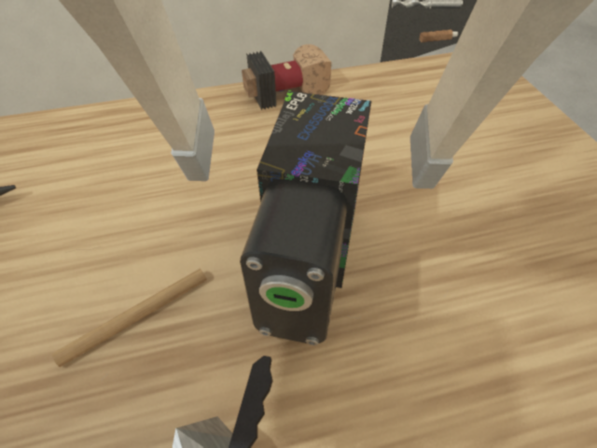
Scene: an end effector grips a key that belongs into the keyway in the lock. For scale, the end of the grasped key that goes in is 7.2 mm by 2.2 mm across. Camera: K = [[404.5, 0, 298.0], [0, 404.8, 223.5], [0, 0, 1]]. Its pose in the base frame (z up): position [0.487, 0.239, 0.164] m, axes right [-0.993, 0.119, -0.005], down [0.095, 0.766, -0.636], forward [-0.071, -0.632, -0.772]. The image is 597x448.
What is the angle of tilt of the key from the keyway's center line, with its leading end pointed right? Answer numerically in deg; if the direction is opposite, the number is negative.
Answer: 0
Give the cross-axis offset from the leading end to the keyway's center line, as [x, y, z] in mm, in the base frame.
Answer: [0.0, 0.0, -2.7]
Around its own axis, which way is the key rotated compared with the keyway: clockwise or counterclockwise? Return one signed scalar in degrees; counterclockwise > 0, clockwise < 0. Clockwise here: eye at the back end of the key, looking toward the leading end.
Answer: +8
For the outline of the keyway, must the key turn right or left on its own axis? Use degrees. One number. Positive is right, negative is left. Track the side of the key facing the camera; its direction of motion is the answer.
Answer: +8
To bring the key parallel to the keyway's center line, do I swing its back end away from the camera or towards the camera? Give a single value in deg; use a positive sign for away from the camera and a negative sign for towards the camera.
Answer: 0
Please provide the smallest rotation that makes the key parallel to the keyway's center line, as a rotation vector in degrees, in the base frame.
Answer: [0, 0, 0]
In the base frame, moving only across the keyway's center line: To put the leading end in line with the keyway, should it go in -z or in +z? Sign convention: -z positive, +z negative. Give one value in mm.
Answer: +2.7
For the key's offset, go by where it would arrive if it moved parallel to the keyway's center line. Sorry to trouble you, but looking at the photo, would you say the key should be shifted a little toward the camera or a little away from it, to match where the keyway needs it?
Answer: away
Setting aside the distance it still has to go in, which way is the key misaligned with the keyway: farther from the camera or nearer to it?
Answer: Nearer
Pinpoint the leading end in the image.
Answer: [267, 357]
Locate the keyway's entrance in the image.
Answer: [285, 297]
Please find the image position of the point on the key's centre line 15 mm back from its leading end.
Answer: [253, 411]
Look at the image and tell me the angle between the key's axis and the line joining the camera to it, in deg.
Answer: 70
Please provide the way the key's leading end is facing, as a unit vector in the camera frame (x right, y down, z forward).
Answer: [0.21, -0.76, 0.62]
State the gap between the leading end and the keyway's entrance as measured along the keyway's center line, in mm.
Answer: 21.5
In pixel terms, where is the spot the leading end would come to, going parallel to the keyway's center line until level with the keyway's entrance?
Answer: [284, 293]
